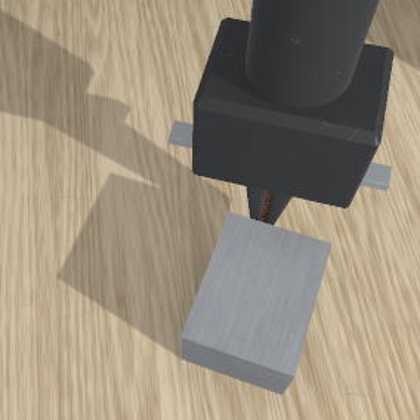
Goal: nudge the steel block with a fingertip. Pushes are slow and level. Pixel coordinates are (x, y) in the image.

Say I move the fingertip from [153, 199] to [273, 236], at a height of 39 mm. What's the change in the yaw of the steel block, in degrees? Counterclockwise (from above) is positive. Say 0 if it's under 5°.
-31
